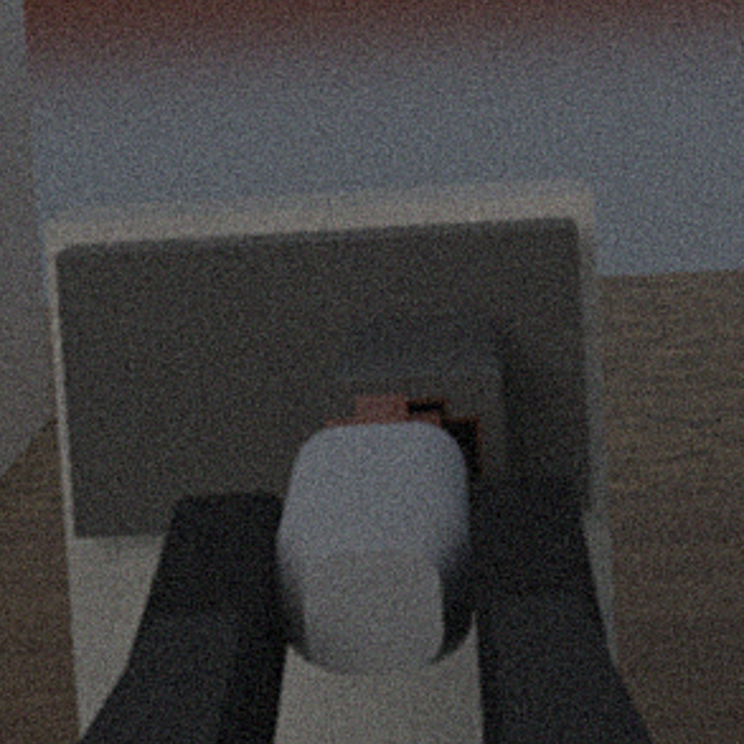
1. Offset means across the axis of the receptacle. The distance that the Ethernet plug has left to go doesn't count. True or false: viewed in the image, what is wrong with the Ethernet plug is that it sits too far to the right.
False
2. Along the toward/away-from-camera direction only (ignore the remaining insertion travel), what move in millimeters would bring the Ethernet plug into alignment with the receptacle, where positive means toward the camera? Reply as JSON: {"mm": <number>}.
{"mm": -3.1}
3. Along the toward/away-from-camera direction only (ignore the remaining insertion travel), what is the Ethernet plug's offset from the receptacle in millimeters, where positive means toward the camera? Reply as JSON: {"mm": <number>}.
{"mm": 3.1}
